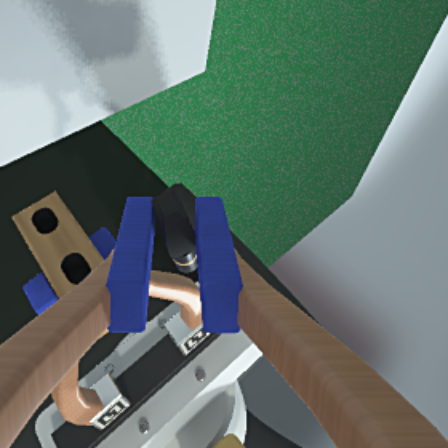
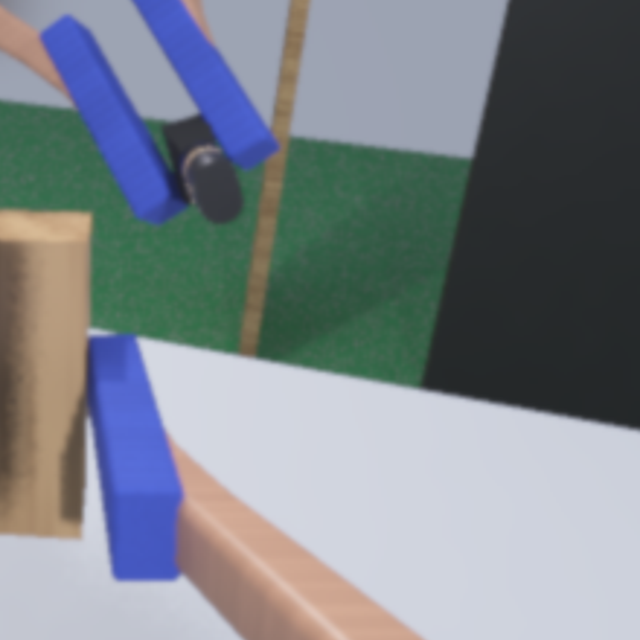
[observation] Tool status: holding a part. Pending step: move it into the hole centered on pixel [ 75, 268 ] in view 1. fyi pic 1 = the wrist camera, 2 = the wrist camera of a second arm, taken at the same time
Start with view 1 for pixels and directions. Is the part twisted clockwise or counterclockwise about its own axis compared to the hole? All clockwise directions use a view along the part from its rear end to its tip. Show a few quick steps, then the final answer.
Across its tip, its midline runs from (174, 260) to (195, 251)
Matched to the hole, that would run from (176, 262) to (193, 248)
So it's rolled about 17° clockwise
=> Clockwise
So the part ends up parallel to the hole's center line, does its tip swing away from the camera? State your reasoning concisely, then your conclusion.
If it were straight, the part would be seen about 30° from end-on
It's seen about 24° from end-on
Its rear end leans 30 - 24 = 6° toward the camera, so its tip points away from the camera
=> No
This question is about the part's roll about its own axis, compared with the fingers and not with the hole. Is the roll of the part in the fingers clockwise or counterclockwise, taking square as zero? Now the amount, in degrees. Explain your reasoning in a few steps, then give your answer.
Across its tip, its midline runs from (174, 260) to (195, 251)
Square in the fingers, that would run from (174, 256) to (196, 255)
So it's rolled about 20° counterclockwise
=> Counterclockwise, 20 degrees
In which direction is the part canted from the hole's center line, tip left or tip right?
Right
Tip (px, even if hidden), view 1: (185, 255)
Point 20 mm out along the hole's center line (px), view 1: (57, 230)
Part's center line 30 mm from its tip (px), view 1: (168, 206)
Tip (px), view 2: (218, 192)
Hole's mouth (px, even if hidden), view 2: (38, 299)
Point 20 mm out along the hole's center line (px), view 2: (49, 260)
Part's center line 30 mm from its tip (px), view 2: (183, 144)
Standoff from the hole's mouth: 0.7 mm
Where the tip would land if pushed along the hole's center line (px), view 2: (219, 193)
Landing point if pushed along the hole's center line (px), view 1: (185, 257)
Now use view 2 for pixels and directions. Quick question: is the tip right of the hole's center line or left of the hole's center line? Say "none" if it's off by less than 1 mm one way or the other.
Right
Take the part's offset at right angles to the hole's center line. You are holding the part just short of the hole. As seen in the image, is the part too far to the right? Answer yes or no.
Yes
